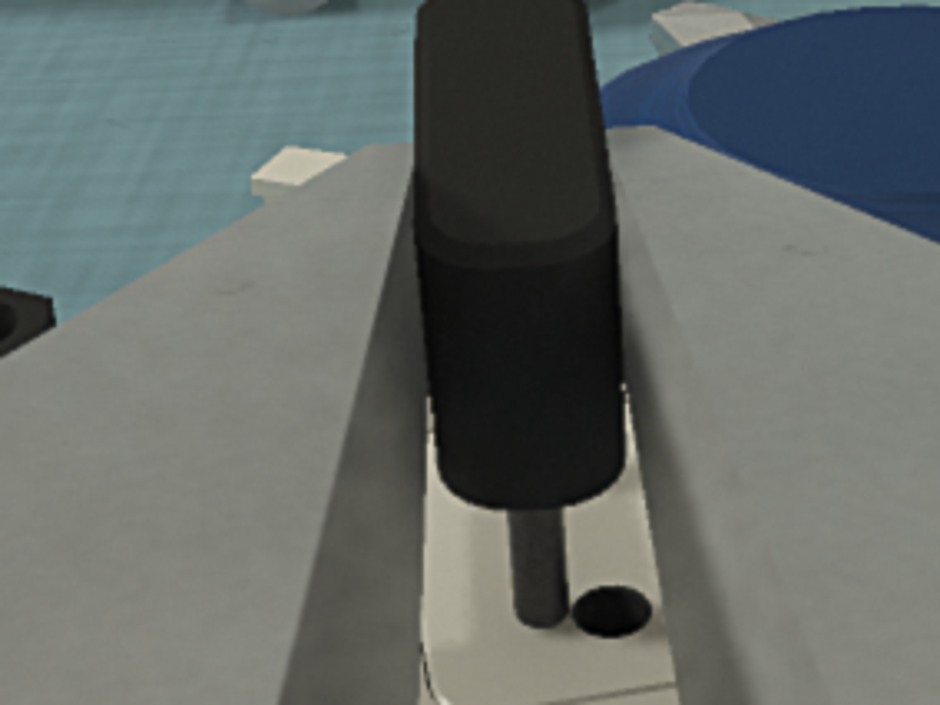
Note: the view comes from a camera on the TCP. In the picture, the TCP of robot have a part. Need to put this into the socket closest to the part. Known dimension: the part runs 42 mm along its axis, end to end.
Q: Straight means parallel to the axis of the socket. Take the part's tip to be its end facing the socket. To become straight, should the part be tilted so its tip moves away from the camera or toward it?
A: It should be tilted so its tip moves toward the camera.

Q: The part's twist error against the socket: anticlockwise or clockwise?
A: The twist error is clockwise.

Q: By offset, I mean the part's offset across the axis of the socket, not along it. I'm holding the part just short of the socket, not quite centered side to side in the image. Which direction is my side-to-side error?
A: Leftward.
